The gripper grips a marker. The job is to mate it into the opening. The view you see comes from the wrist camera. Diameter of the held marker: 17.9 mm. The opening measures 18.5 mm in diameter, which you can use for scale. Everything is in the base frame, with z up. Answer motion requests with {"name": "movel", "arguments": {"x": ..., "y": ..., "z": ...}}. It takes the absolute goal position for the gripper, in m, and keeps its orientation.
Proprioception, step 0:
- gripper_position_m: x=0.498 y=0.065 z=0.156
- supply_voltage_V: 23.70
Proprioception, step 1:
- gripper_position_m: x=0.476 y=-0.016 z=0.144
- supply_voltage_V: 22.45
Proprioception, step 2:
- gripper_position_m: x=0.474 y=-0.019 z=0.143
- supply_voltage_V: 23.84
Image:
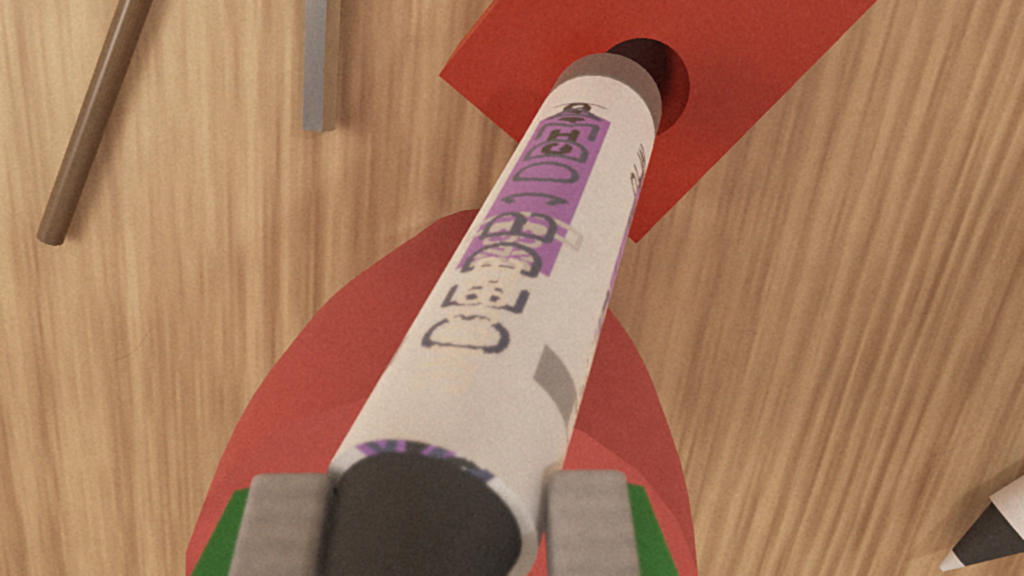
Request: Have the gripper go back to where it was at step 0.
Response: {"name": "movel", "arguments": {"x": 0.498, "y": 0.065, "z": 0.156}}
